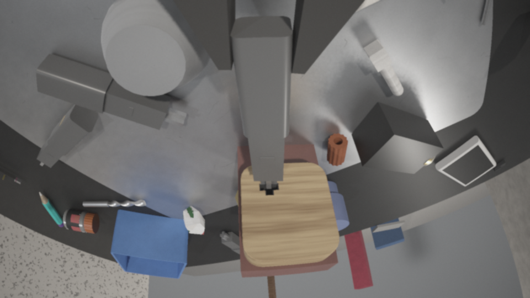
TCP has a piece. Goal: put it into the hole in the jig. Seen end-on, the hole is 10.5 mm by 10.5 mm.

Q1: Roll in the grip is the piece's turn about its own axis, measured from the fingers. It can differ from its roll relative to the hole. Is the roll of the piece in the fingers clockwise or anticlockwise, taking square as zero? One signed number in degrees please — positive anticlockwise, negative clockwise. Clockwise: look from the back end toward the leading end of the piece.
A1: 0
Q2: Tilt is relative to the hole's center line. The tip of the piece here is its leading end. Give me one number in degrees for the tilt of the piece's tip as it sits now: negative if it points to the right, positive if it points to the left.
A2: -5°
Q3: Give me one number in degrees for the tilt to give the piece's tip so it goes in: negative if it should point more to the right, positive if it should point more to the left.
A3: +5°
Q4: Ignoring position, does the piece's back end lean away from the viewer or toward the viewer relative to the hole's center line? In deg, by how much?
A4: Away, 1°
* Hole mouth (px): (269, 186)
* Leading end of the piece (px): (269, 182)
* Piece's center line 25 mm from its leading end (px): (267, 156)
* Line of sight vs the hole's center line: 29°
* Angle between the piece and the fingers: 5°
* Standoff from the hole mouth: 2 mm
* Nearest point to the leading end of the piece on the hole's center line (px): (269, 185)
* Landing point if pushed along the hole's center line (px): (268, 183)
